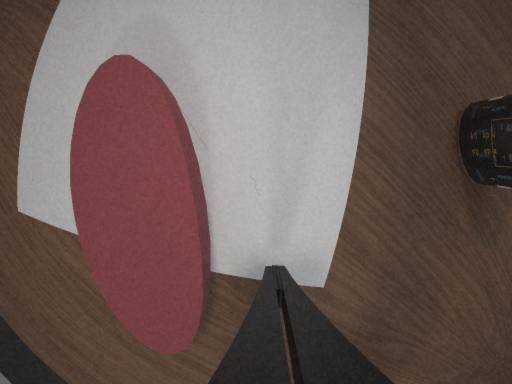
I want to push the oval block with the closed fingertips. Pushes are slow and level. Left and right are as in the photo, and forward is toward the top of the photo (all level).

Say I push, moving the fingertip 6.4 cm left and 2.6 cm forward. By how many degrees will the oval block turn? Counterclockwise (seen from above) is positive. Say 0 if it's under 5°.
0
